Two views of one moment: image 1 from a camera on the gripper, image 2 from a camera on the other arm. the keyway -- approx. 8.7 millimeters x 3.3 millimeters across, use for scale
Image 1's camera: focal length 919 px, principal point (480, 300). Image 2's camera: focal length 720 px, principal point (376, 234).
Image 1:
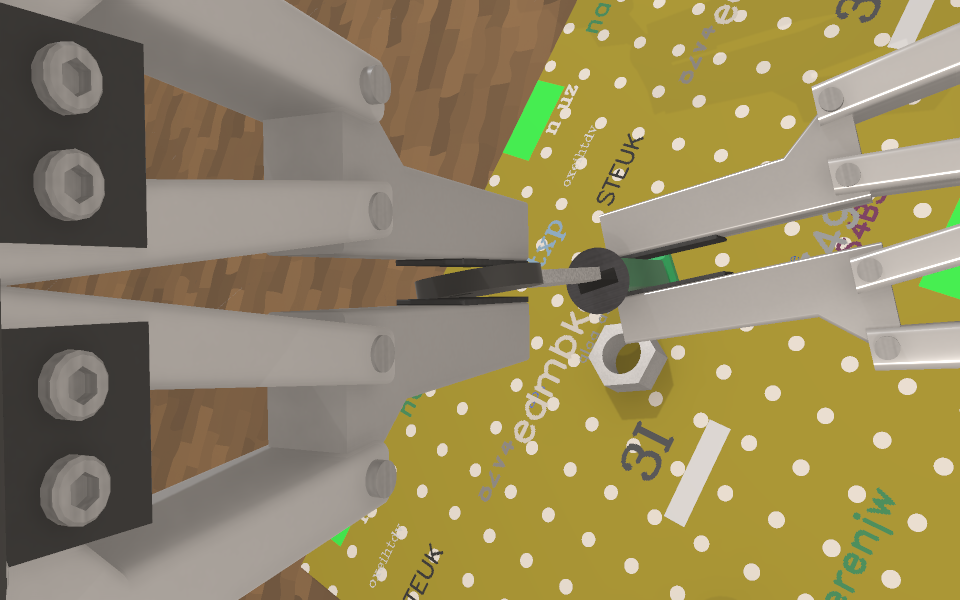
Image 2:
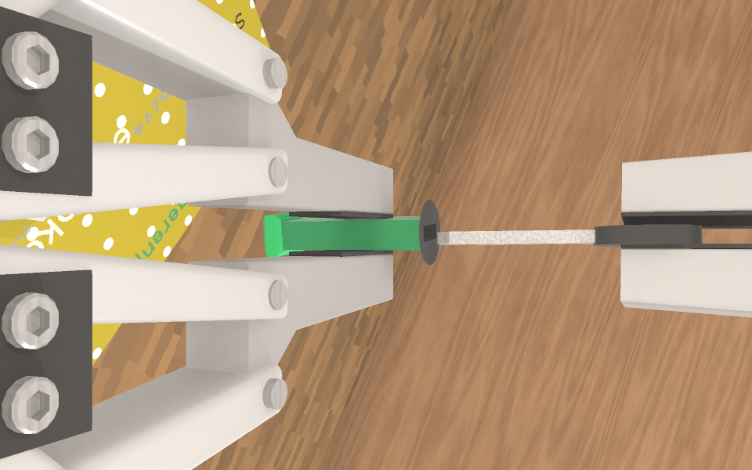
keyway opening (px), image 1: (597, 280)
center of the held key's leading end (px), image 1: (589, 275)
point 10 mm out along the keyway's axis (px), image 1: (580, 281)
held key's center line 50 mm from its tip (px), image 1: (450, 284)
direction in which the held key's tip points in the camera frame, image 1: [0.55, -0.05, 0.83]
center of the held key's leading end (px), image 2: (438, 238)
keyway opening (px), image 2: (429, 232)
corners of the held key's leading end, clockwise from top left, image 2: (437, 232), (439, 233), (439, 244), (437, 244)
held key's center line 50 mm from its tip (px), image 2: (692, 236)
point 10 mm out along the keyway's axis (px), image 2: (475, 232)
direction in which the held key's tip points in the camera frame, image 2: [-0.96, 0.01, 0.28]
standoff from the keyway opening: 2 mm
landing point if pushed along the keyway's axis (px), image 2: (431, 238)
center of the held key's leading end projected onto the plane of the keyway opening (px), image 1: (592, 275)
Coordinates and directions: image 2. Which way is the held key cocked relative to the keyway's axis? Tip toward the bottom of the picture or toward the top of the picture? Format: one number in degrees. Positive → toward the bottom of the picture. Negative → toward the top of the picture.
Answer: 0
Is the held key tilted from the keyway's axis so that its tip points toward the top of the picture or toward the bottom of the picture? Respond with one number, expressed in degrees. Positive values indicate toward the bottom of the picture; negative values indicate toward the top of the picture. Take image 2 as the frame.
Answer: 0
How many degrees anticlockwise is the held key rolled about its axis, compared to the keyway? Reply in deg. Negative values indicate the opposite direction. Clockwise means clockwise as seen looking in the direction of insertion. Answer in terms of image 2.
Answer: -8
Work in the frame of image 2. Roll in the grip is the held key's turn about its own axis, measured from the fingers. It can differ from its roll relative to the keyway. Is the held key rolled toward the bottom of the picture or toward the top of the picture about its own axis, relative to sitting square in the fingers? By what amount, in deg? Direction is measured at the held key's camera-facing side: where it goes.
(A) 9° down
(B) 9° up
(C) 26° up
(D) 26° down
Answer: A
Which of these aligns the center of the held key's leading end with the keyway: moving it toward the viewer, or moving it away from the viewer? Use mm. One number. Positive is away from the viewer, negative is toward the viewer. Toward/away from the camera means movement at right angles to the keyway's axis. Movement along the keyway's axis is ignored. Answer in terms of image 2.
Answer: -1
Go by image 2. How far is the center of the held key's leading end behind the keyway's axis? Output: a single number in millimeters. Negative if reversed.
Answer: 1
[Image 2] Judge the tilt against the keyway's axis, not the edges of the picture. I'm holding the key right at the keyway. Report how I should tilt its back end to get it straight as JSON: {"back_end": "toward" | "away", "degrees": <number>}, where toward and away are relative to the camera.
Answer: {"back_end": "toward", "degrees": 7}
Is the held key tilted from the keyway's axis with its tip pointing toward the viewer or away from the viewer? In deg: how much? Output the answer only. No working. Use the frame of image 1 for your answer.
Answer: toward, 6°
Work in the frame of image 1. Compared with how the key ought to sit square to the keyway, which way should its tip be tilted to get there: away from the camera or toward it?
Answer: Away from the camera
